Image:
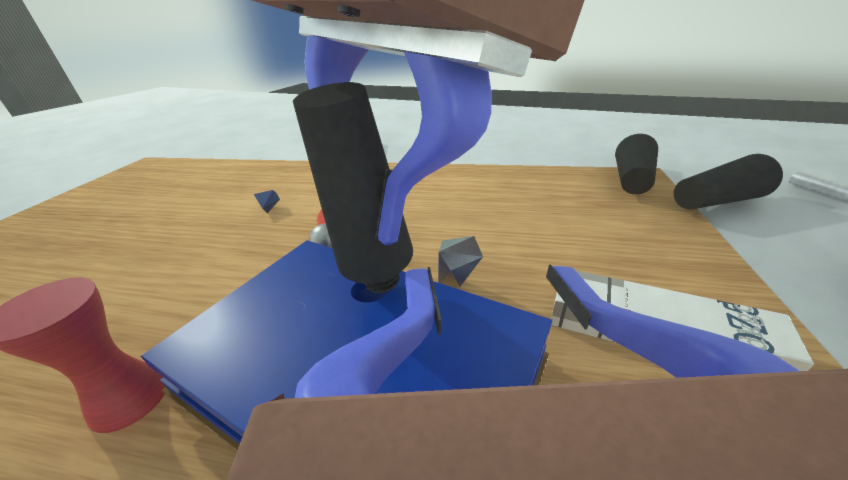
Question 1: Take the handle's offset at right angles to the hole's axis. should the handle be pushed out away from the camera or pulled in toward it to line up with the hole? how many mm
pushed out away from the camera, 1.8 mm

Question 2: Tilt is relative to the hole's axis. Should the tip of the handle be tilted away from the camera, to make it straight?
No

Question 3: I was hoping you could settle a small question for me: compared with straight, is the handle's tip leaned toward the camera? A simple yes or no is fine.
No

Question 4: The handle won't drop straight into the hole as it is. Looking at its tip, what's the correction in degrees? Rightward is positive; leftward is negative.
-5°

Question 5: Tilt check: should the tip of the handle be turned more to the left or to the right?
left

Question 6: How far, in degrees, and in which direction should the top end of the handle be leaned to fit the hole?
5° to the right

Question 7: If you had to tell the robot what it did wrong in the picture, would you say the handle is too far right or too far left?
I'd say it's too far right.

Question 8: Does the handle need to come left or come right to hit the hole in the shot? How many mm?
Left, 6.2 mm
